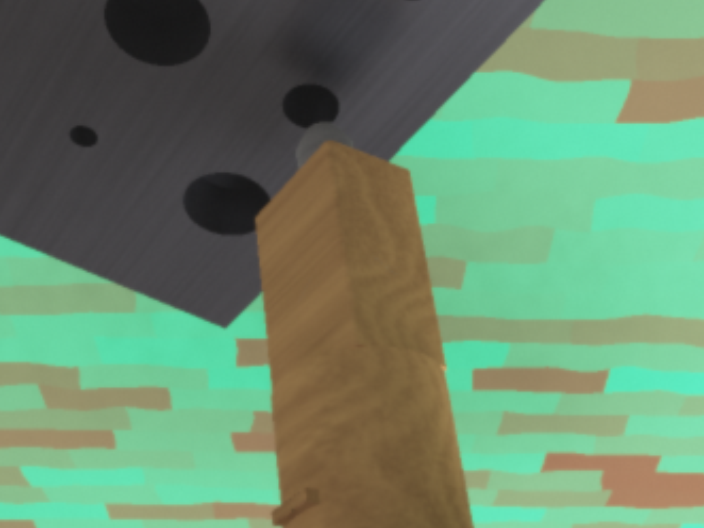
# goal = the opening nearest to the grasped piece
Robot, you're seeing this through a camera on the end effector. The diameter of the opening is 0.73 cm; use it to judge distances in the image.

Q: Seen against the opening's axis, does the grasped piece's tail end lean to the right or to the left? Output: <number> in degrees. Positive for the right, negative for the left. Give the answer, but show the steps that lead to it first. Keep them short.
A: Leading end at (323, 135)
30 mm back along its center line: (352, 344)
If it were straight, that would be at (314, 326)
The difference has a component of 39.5 px to the right
At about 9.32 px/mm, that's 39.5 / 9.32 = 4.2 mm
Its tail end leans asin(4.2 / 30) = 8° that way, so its leading end points to the left
Final answer: +8
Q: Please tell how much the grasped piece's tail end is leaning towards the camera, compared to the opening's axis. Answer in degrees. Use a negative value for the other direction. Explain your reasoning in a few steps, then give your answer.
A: Leading end at (323, 135)
30 mm back along its center line: (352, 344)
If it were straight, that would be at (314, 326)
The difference has a component of 19.6 px further from the camera
At about 5.77 px/mm, that's 19.6 / 5.77 = 3.4 mm
Its tail end leans asin(3.4 / 30) = 7° that way, so its leading end points nearer to the camera
Final answer: -7
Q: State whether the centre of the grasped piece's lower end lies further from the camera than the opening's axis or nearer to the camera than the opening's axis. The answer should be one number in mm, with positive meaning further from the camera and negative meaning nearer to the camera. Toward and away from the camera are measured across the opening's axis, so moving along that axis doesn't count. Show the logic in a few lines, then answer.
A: Leading end at (323, 135), opening at (310, 106)
Gap along the axis ≈ 6.3 mm
Pushed straight in, it lands at (324, 101)
Its miss has a component of 6.3 px nearer to the camera
Scale that way ≈ 6.25 px/mm
Offset = 6.3 / 6.25 = 1.0 mm
Final answer: -1.0
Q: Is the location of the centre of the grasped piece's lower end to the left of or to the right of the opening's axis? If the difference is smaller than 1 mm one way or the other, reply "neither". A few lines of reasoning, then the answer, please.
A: Leading end at (323, 135), opening at (310, 106)
Gap along the axis ≈ 6.3 mm
Pushed straight in, it lands at (324, 101)
Its miss has a component of 13.5 px to the right
Scale that way ≈ 7.95 px/mm
Offset = 13.5 / 7.95 = 1.7 mm
Final answer: Right
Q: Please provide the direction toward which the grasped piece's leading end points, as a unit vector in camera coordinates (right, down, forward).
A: [-0.13, -0.86, 0.49]
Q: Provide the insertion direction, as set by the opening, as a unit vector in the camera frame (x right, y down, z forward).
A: [0.00, -0.80, 0.60]
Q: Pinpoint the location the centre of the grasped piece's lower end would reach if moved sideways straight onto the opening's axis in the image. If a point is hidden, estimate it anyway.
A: (309, 140)
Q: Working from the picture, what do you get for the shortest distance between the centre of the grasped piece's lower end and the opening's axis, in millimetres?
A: 2.0 mm
